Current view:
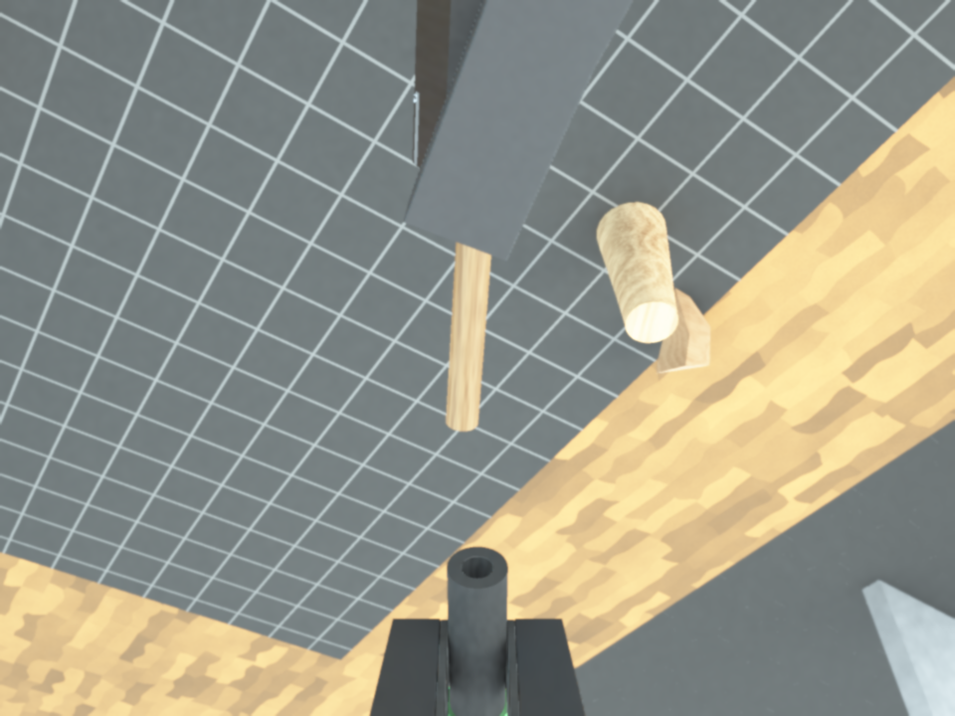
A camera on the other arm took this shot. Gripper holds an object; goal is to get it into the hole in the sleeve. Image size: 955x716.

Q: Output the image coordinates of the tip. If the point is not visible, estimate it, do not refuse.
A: (461, 422)
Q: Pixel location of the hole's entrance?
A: (477, 566)
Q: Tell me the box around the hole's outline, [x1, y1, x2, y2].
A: [461, 556, 492, 577]
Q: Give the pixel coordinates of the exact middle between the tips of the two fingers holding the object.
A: (461, 193)
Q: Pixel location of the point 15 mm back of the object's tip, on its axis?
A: (467, 333)
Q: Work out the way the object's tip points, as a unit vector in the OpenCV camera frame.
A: [-0.06, 0.87, 0.49]
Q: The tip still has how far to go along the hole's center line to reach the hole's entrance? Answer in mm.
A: 28.5 mm
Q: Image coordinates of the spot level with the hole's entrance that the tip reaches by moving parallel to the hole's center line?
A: (463, 567)
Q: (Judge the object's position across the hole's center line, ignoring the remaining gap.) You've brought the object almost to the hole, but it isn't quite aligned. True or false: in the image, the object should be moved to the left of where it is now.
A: False
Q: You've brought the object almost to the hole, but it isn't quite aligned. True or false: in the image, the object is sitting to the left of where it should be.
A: True
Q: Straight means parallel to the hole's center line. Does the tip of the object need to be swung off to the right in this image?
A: Yes.
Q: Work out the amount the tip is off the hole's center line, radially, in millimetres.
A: 2.3 mm
